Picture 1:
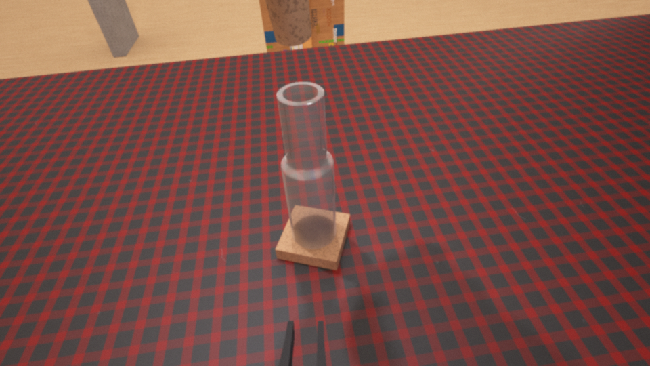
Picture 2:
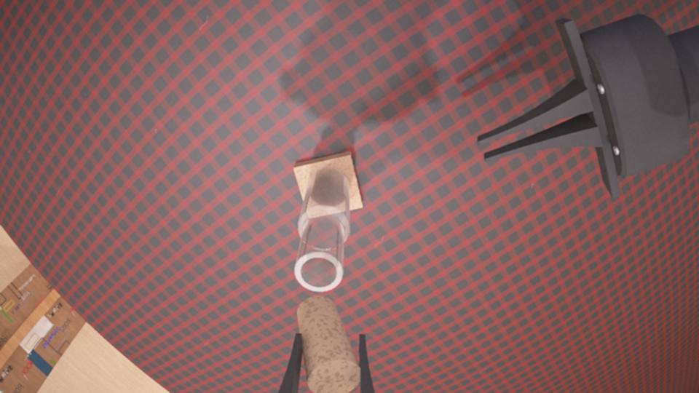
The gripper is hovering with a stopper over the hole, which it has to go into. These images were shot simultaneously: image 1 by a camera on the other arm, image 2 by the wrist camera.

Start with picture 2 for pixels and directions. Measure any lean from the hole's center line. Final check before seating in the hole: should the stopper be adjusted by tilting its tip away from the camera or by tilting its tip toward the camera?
It should be adjusted by tilting its tip 6° toward the camera.
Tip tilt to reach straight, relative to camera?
6° toward the camera.
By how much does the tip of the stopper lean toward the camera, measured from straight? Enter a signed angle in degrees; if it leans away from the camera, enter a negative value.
-6°
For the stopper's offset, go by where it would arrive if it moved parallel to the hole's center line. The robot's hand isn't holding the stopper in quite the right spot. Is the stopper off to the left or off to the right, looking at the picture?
It's off to the right.
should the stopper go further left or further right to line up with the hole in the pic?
further left
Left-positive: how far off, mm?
-0.9 mm
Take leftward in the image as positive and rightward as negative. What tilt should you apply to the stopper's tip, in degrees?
-12°
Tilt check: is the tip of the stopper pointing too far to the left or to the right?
left
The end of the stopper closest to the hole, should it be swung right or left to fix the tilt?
It should be swung right.
